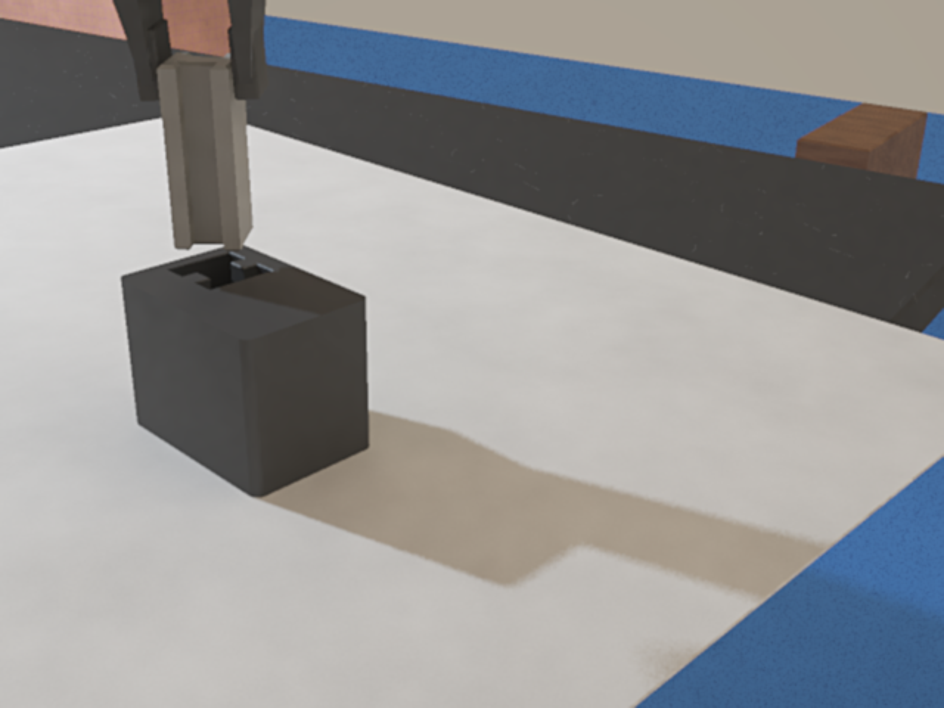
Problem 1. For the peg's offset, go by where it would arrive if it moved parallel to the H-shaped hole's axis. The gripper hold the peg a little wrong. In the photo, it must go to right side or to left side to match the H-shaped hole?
Right side

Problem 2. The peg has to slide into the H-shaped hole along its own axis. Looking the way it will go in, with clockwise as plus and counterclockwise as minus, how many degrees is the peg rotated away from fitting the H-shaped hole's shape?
-43°
